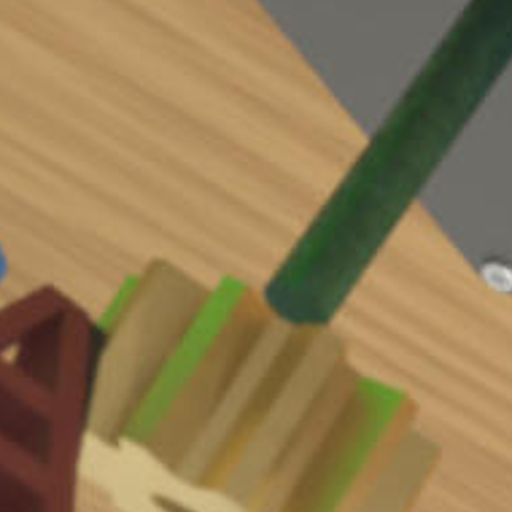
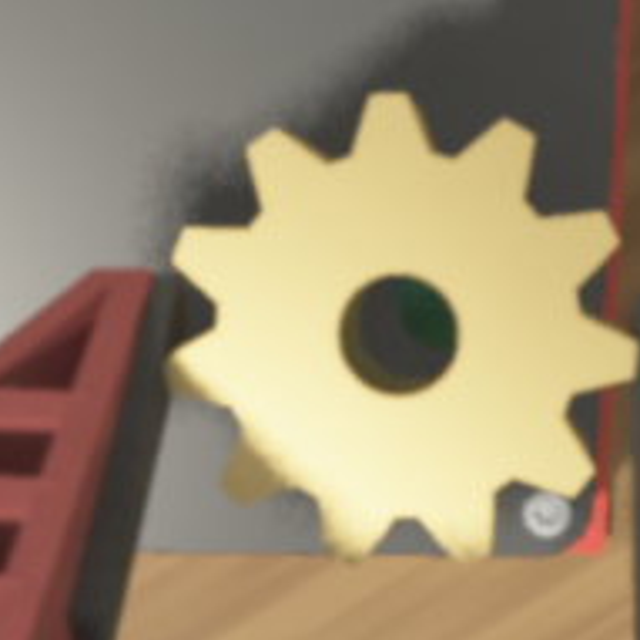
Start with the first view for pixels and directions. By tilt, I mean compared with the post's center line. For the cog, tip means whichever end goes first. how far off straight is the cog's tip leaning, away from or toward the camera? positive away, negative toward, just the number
-8°

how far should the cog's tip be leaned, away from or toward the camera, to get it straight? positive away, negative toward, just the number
+8°

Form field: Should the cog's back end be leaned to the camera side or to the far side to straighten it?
The back end should be leaned 8° to the camera side.

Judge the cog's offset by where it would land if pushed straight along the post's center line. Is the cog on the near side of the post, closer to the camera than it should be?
No

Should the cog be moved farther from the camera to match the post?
No

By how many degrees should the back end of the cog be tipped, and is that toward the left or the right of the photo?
3°, toward the left.

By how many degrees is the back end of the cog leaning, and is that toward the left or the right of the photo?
3°, toward the right.

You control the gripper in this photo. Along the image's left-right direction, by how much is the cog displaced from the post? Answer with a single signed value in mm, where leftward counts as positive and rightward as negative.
-2 mm
